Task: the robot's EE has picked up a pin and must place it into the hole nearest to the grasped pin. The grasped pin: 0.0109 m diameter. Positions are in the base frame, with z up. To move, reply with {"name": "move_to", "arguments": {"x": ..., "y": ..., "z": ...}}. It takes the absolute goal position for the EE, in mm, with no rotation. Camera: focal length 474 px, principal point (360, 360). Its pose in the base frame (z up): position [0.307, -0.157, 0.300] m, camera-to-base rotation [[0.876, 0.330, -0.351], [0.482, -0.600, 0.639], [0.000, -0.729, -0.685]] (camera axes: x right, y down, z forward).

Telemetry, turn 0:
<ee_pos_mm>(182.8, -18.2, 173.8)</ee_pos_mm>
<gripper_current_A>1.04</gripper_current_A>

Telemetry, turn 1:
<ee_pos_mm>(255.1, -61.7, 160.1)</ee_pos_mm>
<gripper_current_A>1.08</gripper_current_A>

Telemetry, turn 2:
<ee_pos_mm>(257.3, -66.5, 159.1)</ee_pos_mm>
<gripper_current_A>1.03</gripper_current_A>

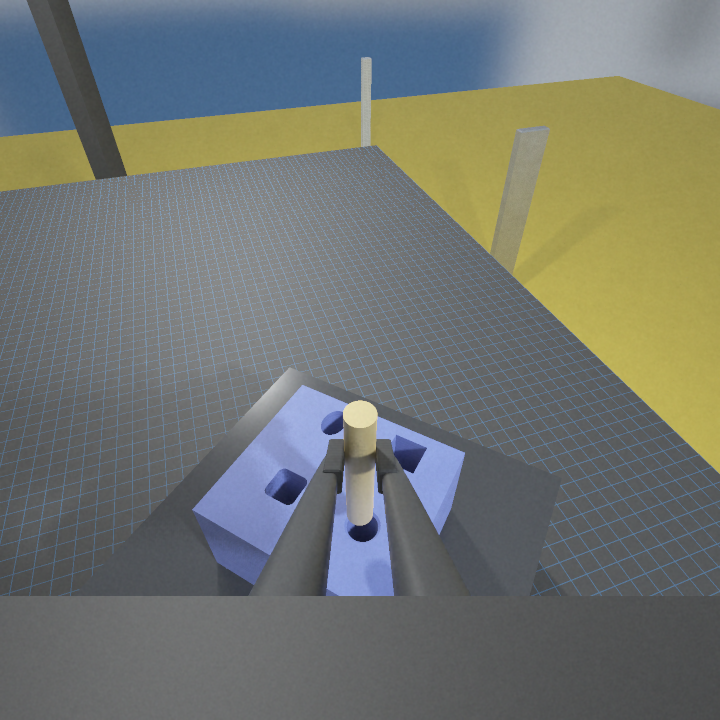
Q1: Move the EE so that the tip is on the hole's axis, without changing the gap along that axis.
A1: {"name": "move_to", "arguments": {"x": 258.3, "y": -65.9, "z": 159.1}}
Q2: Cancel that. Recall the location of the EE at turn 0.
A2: (182.8, -18.2, 173.8)
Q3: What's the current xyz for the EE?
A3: (257.3, -66.5, 159.1)
